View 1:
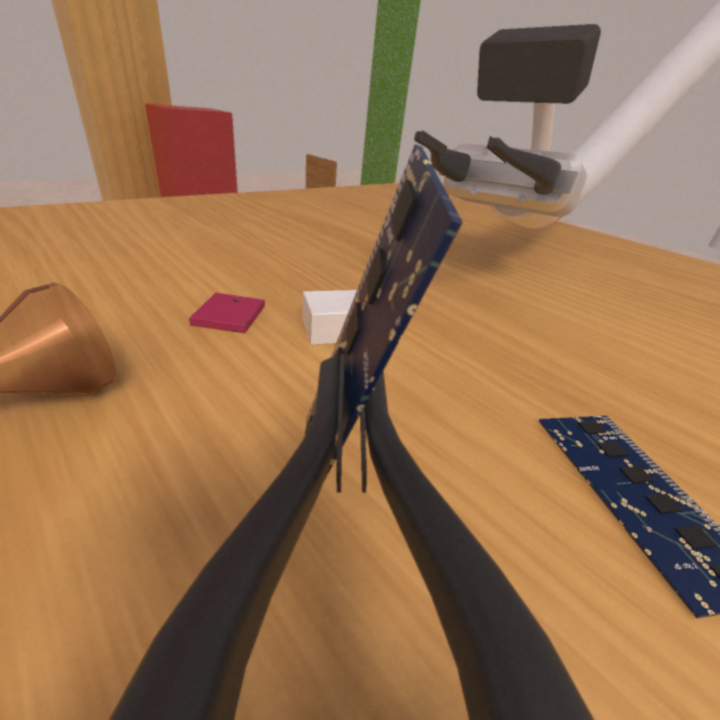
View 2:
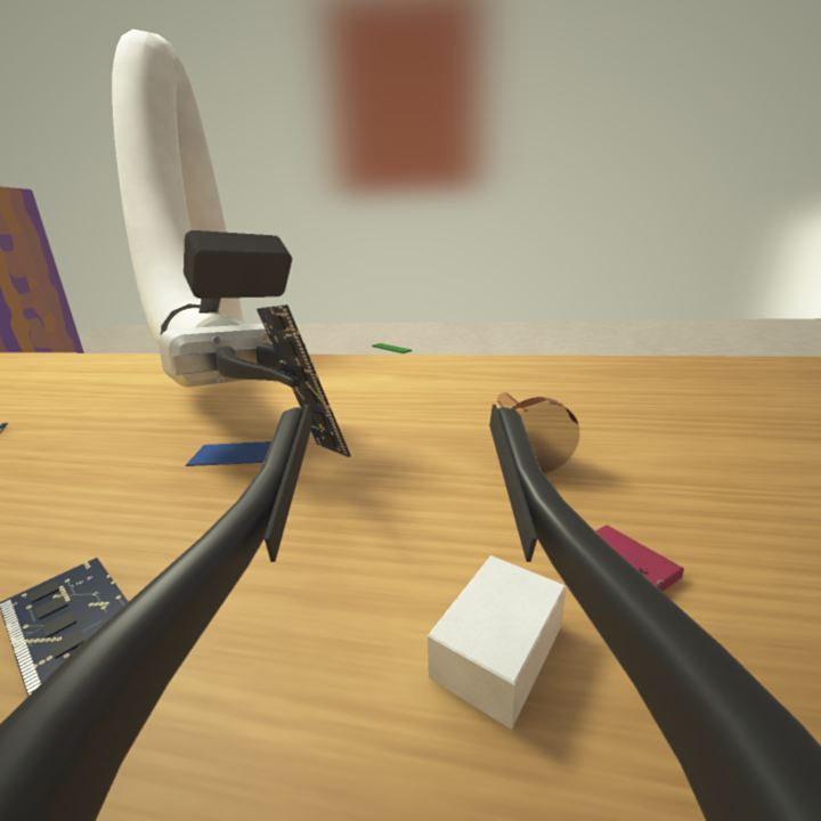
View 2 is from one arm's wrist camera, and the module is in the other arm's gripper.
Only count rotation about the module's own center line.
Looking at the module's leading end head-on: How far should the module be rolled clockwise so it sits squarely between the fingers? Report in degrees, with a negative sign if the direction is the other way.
19

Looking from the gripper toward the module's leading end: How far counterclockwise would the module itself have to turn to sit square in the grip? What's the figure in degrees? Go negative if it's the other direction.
19

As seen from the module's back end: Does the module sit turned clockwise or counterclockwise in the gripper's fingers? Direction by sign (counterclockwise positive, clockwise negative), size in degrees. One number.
-19

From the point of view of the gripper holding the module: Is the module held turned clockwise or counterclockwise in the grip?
Clockwise
